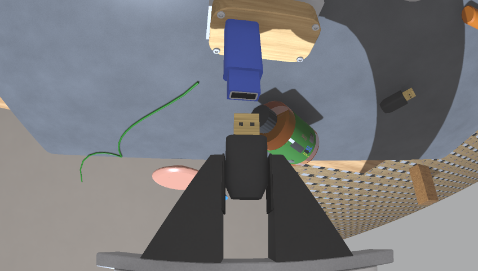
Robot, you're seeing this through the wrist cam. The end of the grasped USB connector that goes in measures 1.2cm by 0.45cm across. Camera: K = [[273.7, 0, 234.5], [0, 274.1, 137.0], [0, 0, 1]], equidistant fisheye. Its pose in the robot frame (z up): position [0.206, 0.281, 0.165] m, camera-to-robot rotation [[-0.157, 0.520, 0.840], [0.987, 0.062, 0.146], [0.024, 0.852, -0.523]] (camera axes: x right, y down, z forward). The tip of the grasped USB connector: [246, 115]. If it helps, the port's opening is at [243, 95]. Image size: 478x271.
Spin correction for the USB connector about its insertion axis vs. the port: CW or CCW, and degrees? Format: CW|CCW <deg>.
CW 7.9
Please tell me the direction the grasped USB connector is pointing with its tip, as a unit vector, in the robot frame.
[-0.18, 0.01, -0.98]
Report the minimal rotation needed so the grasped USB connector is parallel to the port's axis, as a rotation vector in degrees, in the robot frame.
[-1, -4, 0]
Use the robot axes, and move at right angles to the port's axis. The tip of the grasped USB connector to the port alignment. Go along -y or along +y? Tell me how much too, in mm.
-y, 1.1 mm
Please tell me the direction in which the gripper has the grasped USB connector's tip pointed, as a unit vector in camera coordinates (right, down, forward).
[0.02, -0.93, 0.36]
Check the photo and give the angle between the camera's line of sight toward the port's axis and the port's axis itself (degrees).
56.0°
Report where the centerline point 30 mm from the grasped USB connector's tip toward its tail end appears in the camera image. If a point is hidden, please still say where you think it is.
[246, 176]
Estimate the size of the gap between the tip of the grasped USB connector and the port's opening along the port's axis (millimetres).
11.0 mm
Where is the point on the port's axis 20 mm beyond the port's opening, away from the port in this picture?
[244, 131]
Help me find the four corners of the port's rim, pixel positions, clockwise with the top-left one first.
[231, 92], [256, 93], [254, 99], [230, 97]
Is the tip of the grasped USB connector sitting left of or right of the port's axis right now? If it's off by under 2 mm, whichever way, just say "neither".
neither
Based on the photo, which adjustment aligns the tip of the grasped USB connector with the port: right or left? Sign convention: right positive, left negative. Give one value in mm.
-1.1
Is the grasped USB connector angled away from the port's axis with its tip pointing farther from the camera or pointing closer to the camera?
Closer
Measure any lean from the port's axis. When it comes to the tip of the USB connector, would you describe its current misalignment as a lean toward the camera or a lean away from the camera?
Toward
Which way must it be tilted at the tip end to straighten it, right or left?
left
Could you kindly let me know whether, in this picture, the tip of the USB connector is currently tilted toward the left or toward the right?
The tip is tilted toward the right.
